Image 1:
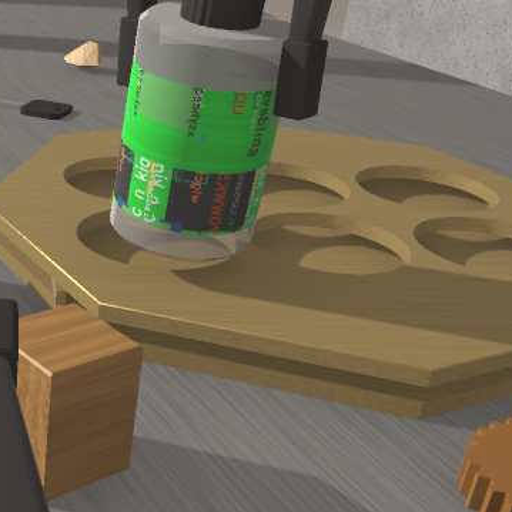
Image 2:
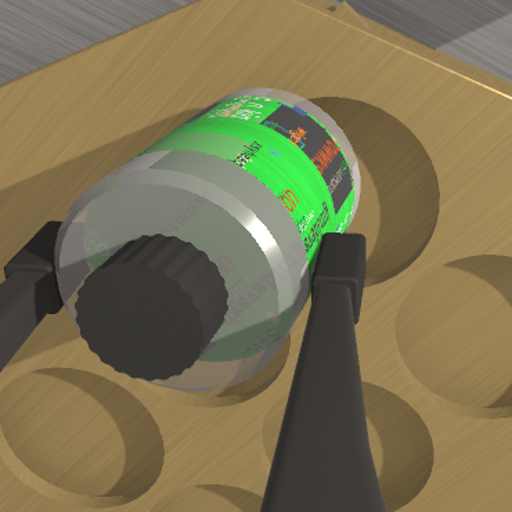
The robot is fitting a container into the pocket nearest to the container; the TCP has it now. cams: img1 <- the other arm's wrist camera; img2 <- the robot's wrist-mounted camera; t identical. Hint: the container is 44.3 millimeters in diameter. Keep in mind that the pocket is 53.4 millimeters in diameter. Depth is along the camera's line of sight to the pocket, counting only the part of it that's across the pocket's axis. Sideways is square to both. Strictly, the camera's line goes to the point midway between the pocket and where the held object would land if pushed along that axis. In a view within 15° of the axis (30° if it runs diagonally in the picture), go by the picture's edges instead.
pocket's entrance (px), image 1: [156, 236]
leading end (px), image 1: [179, 231]
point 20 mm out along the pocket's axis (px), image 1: [163, 178]
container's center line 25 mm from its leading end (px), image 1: [193, 156]
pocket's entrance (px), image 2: [337, 198]
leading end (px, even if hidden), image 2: [273, 175]
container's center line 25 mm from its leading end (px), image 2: [241, 211]
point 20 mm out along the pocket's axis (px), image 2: [324, 229]
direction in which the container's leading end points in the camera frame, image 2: [0.12, -0.42, 0.90]
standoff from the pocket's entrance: 8.6 mm
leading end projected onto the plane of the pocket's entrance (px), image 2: [280, 164]
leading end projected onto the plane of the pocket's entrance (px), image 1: [175, 256]
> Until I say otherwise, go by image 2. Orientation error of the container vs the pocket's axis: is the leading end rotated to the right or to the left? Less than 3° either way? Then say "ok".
right
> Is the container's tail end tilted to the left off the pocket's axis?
yes
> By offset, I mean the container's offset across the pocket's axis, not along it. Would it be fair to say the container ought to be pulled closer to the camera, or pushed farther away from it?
pushed
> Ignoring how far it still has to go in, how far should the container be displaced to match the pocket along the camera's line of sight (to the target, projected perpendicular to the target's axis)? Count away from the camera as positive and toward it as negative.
+1.4 mm
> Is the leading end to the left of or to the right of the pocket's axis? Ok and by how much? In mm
16.6 mm left
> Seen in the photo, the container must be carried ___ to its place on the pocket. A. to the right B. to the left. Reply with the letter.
A
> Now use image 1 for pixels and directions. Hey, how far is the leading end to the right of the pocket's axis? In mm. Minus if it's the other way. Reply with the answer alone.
7.2
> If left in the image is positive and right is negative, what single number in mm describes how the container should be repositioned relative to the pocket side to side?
+7.2 mm
